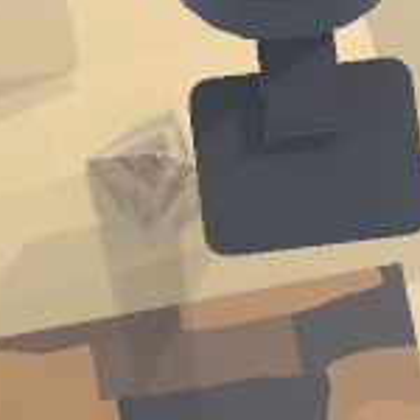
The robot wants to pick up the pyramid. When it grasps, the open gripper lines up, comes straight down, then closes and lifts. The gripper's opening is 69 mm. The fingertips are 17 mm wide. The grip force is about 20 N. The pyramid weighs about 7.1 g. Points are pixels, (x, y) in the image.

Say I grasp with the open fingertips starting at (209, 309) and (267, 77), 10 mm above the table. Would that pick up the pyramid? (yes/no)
no
